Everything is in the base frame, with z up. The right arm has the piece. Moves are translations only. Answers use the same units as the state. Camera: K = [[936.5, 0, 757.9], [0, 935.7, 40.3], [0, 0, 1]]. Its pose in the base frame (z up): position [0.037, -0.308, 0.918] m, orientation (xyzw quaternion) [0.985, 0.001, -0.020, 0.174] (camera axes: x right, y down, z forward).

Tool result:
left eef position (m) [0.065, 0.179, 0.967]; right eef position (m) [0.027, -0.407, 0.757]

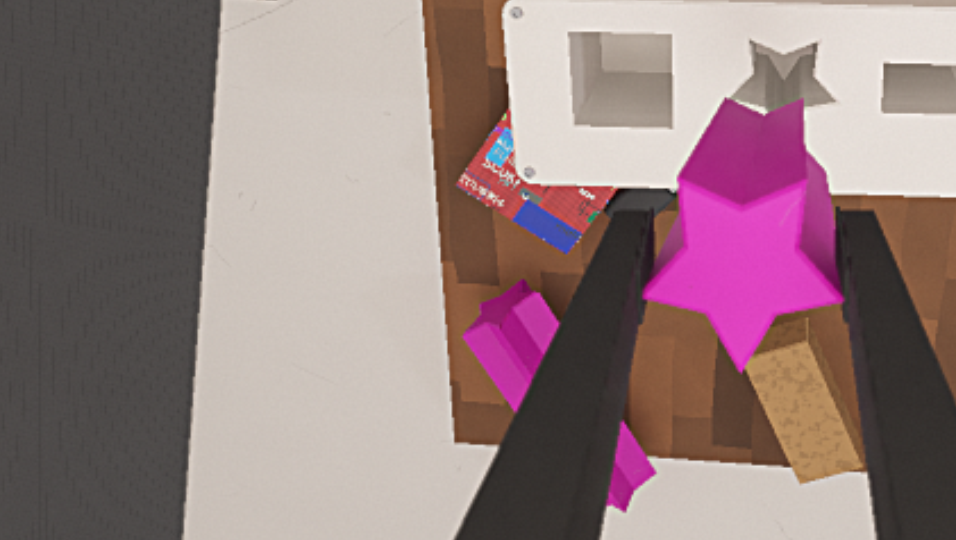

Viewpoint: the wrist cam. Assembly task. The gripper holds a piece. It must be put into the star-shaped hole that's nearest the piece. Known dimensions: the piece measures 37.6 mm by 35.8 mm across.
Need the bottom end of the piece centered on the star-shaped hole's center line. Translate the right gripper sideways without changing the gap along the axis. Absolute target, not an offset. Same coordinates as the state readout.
[0.032, -0.407, 0.757]

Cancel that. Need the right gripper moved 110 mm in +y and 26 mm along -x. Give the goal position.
[0.001, -0.297, 0.757]
